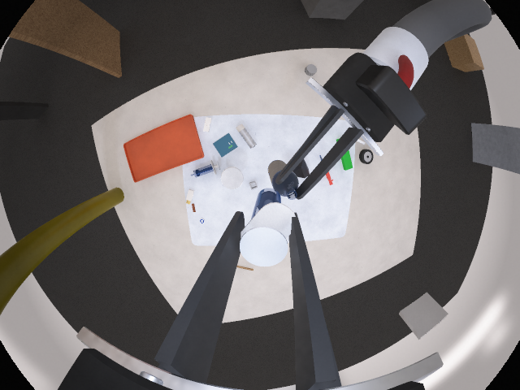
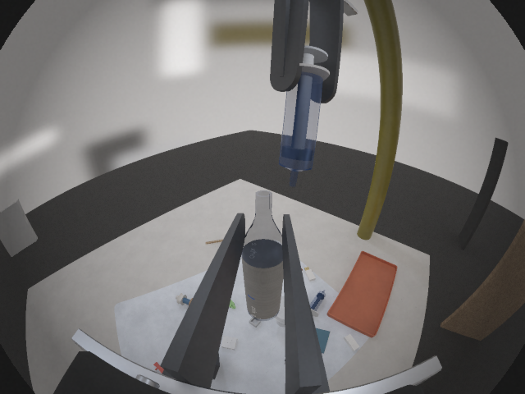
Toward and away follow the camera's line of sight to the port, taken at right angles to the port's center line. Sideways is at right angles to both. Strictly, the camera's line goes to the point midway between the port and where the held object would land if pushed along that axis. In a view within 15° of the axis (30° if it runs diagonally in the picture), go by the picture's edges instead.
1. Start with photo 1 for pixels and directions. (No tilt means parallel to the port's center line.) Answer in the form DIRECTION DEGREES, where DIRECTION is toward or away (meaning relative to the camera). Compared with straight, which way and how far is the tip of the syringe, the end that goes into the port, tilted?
away 3
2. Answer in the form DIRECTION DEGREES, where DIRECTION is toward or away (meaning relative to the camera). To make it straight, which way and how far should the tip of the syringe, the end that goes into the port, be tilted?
toward 3
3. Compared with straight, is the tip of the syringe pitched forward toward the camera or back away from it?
The tip is pitched back away from the camera.
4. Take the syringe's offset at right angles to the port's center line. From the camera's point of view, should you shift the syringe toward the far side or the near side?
The far side
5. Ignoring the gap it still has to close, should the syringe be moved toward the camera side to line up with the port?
No
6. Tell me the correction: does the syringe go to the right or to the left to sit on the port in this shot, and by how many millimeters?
To the right, 20 millimeters
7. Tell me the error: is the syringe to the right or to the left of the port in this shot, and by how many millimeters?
To the left, 20 millimeters
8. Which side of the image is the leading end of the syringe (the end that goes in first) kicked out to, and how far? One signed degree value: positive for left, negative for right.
-6°
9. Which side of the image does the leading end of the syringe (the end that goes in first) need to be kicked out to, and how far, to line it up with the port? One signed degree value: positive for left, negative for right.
6°
